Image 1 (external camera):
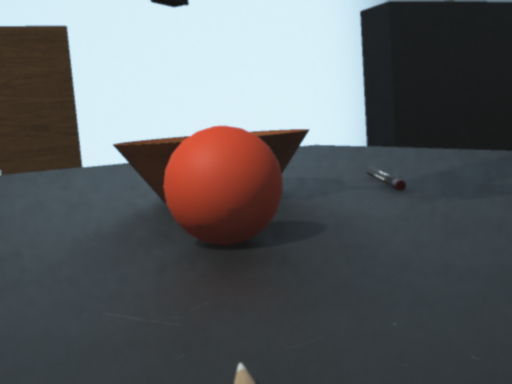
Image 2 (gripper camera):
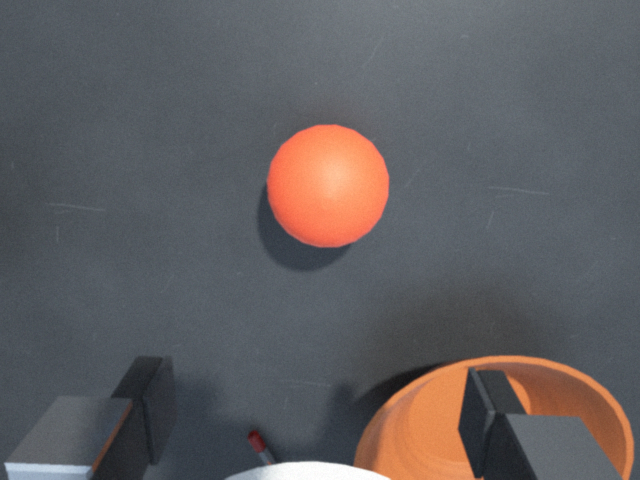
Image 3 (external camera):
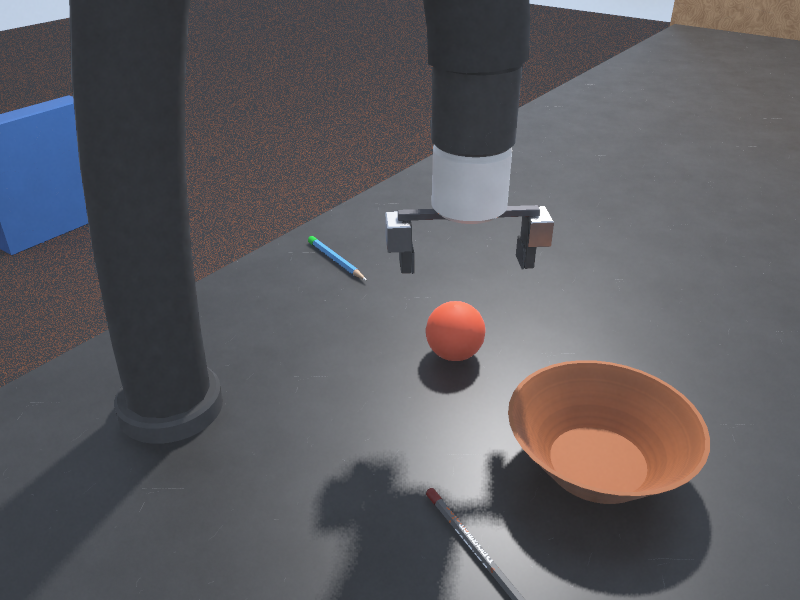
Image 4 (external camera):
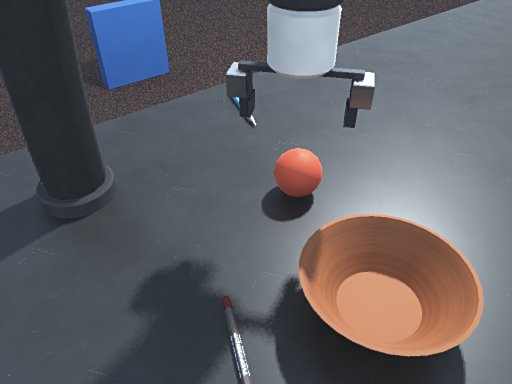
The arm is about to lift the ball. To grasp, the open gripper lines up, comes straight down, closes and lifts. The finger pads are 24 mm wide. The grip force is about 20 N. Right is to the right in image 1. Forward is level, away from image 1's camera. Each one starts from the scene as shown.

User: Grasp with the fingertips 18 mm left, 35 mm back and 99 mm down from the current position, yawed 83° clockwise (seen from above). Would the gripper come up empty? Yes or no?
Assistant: No

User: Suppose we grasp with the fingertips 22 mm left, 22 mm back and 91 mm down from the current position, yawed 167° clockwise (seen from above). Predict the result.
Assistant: It's held firmly, and lifts cleanly.

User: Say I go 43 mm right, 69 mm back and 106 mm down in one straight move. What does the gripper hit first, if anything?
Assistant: The ball

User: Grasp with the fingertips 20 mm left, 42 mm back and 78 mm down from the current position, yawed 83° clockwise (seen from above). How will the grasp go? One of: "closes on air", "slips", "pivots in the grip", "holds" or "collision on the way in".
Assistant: slips

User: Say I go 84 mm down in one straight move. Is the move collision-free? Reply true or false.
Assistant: true

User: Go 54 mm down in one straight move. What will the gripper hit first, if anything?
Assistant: Nothing
